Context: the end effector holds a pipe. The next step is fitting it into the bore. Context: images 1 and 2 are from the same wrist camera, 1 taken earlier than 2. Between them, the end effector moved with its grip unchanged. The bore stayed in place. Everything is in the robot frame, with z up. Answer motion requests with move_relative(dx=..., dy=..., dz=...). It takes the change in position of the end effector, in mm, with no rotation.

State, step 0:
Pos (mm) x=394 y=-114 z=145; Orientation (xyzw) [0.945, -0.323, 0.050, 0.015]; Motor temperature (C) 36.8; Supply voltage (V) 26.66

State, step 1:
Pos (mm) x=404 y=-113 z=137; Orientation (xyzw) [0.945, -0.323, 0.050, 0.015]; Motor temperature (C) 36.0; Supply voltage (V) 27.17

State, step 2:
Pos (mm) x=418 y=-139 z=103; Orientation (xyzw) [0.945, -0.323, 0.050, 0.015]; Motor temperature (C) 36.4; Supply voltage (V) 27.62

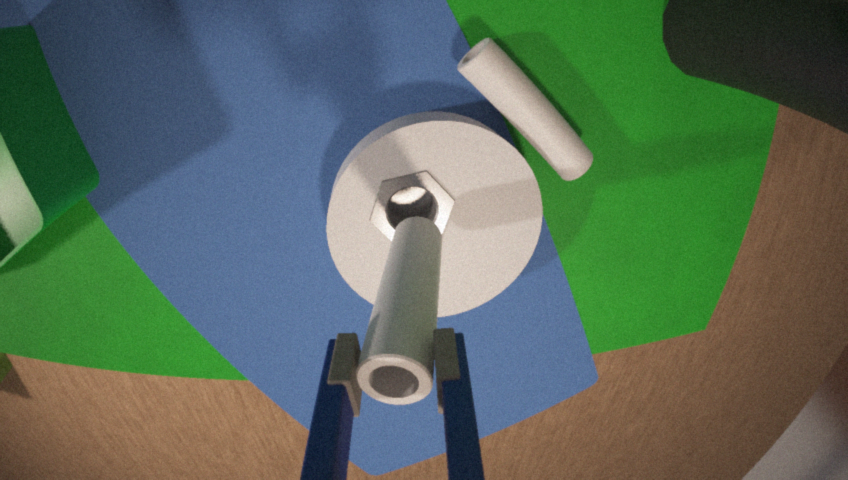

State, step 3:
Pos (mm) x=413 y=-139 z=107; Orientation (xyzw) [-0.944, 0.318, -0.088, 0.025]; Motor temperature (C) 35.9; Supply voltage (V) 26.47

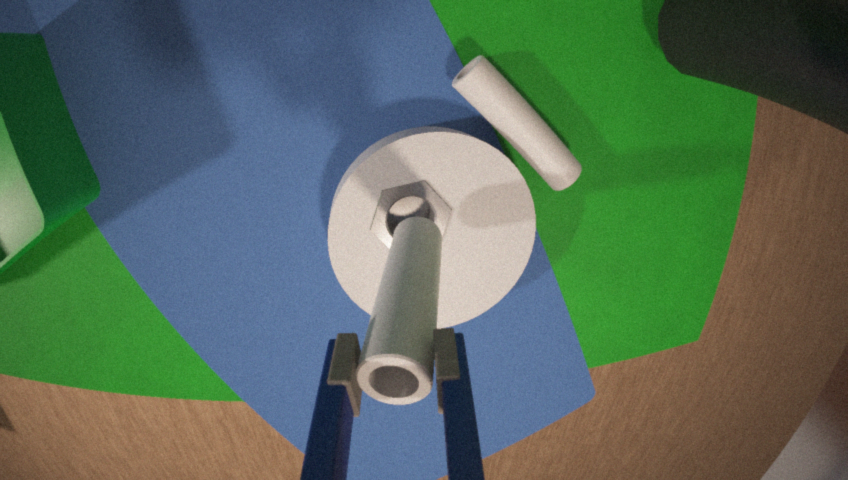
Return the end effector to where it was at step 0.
move_relative(dx=-19, dy=25, dz=38)
